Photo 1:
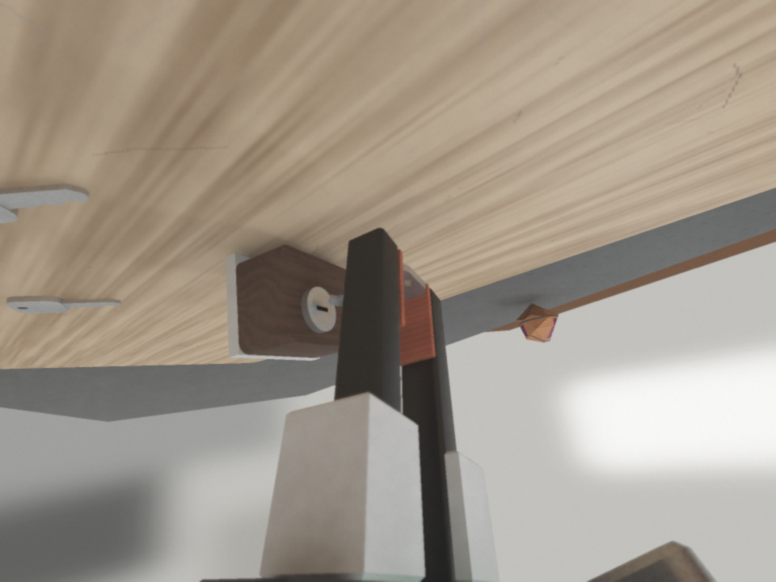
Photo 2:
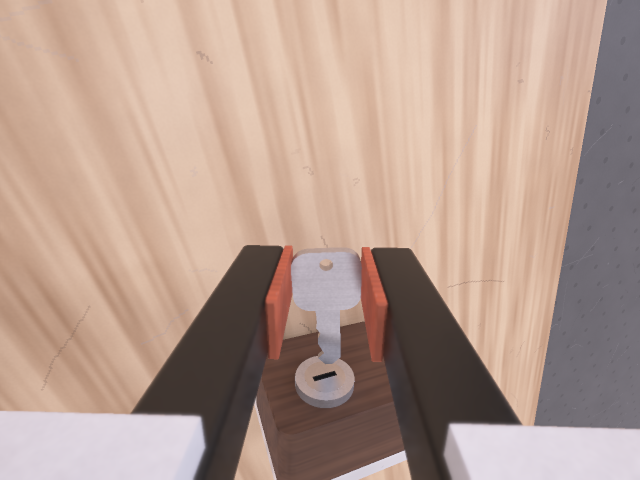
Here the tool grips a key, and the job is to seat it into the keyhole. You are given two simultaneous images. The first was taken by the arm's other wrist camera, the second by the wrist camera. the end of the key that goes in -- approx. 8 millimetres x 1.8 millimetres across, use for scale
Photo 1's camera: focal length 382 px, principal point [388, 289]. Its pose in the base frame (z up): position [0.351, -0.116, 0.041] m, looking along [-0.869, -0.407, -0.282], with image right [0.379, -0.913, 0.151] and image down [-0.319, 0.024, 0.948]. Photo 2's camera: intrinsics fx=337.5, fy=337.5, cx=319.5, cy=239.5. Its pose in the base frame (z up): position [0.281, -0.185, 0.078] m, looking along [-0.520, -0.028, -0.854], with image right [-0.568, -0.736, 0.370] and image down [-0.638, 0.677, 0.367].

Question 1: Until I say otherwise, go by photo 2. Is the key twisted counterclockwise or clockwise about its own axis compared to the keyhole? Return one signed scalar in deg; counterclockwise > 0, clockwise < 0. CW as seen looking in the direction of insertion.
-21

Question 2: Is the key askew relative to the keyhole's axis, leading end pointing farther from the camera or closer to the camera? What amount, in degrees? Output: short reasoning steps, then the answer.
Leading end at [328, 362]
30 mm back along its center line: [326, 291]
If it were straight, that would be at [332, 287]
The difference has a component of 4.1 px closer to the camera
At about 1.66 px/mm, that's 4.1 / 1.66 = 2.5 mm
Its rear end leans asin(2.5 / 30) = 5° that way, so its leading end points farther from the camera
Answer: farther, 5 degrees

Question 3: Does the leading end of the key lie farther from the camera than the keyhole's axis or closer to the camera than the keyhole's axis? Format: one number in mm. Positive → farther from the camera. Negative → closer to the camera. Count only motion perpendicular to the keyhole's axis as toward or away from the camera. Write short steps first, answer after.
Photo 2: leading end at [328, 362], keyhole at [324, 376]
Photo 1: leading end at [330, 301], keyhole at [322, 308]
Let g be the gap along the axis, d the offset away from photo 2's camera, and s the offset to the right in photo 2
s ≈ 1.1 mm
In photo 2 it looks 4.6 mm out along the axis: 0.71 g + 0.7 d = 4.6
In photo 1 it looks -1.9 mm across the axis (down is positive): -0.73 d + 0.68 s = -1.9
Solving: g = 2.9 mm, d = 3.6 mm
Answer: 3.6

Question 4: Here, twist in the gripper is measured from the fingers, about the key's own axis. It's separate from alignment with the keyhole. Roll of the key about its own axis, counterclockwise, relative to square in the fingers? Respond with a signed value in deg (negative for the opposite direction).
2

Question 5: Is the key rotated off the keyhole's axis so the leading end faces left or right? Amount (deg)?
right, 3 degrees
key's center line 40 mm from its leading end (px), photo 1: [407, 280]
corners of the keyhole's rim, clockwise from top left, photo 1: [316, 305], [327, 307], [328, 312], [316, 309]
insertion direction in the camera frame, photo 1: [-0.87, 0.26, 0.41]
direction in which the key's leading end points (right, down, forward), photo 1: [-0.84, 0.23, 0.50]
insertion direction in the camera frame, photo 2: [-0.03, 0.92, 0.38]
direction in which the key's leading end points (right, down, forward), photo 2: [0.03, 0.89, 0.45]
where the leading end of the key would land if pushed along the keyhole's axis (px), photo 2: [328, 368]
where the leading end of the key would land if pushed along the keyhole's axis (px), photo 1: [325, 303]
